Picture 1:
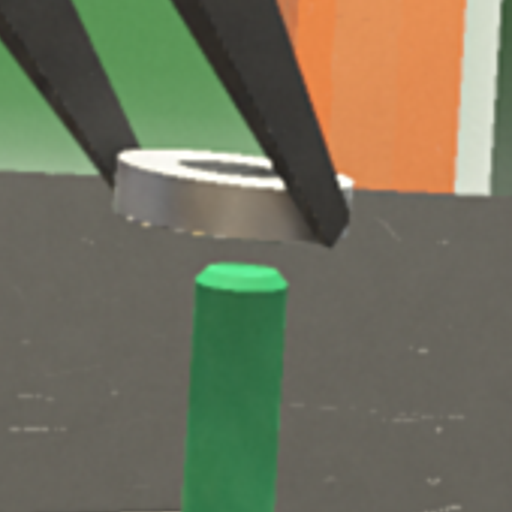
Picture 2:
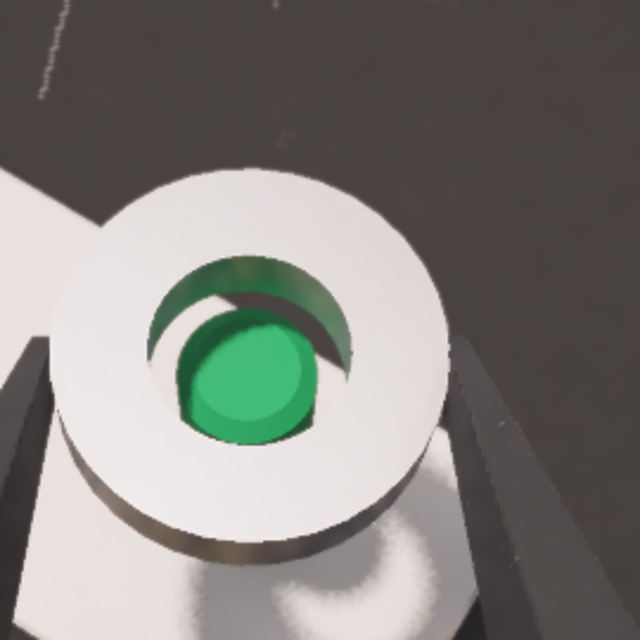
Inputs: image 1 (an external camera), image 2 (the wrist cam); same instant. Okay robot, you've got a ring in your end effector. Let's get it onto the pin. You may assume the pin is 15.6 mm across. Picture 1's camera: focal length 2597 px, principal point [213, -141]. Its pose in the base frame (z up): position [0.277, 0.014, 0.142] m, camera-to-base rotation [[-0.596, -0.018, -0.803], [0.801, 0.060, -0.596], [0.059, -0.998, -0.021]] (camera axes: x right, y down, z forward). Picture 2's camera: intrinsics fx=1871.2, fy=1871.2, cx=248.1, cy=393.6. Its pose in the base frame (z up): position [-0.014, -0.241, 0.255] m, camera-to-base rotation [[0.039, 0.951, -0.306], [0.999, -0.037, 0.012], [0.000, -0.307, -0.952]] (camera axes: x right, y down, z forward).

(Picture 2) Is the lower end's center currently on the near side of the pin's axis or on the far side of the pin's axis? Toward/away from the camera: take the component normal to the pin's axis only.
Near side
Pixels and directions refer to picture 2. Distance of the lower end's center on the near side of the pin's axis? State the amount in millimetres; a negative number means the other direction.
4
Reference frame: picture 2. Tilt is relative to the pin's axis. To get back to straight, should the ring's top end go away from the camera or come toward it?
Toward
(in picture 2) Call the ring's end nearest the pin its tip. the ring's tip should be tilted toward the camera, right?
no
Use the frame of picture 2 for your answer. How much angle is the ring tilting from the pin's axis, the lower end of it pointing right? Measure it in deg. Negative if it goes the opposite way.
-2
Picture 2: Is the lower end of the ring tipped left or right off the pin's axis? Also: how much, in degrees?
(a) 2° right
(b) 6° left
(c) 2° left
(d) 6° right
c
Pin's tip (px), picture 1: [242, 270]
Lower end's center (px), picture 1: [230, 221]
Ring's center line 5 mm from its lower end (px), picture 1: [233, 192]
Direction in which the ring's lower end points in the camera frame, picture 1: [-0.11, 0.99, 0.00]
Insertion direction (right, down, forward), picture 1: [-0.06, 1.00, 0.02]
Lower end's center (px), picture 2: [247, 381]
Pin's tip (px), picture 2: [247, 369]
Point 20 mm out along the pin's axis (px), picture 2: [246, 303]
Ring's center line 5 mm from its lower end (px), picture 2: [248, 363]
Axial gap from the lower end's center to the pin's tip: 8 mm
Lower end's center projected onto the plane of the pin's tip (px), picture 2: [247, 406]
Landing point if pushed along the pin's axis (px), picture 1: [226, 272]
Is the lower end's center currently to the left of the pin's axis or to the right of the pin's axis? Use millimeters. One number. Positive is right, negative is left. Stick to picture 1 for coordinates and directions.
-3
